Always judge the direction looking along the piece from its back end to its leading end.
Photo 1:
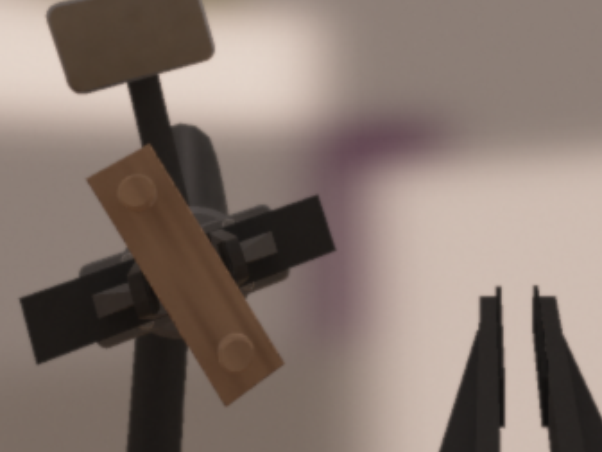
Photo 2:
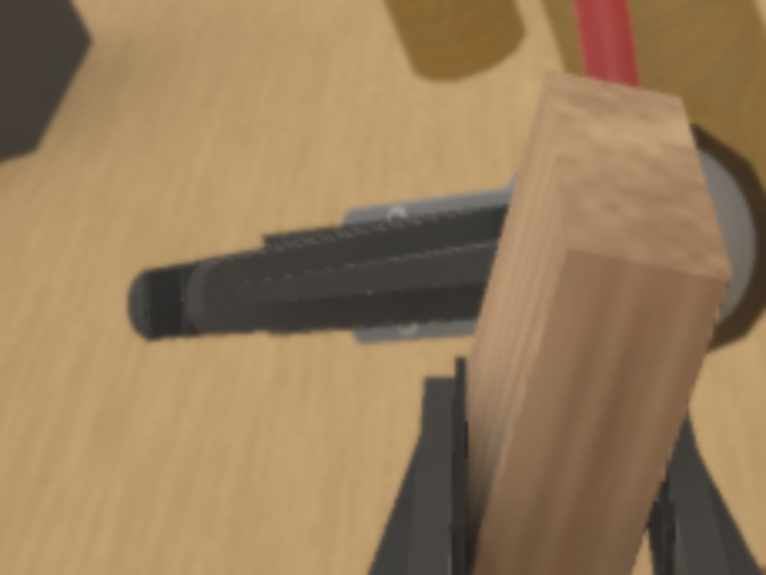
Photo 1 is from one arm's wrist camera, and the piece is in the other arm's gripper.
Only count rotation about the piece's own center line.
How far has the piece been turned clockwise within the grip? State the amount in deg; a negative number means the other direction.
14
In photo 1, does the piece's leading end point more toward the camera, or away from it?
toward
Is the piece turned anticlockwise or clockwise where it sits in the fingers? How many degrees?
14 degrees clockwise
